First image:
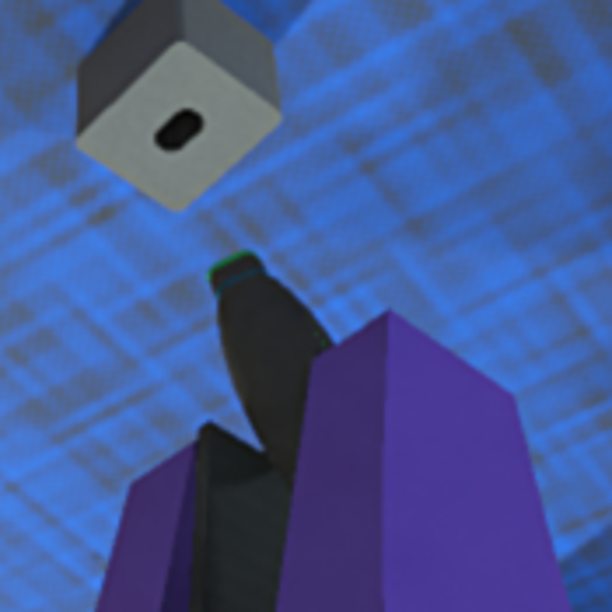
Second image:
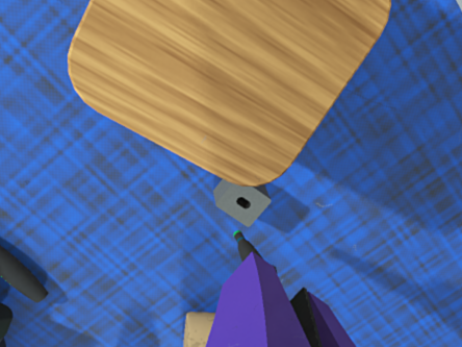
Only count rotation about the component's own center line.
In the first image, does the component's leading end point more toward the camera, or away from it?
away

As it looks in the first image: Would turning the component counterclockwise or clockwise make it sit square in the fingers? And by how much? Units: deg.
counterclockwise, 28°

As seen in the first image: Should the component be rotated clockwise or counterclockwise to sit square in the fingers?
counterclockwise
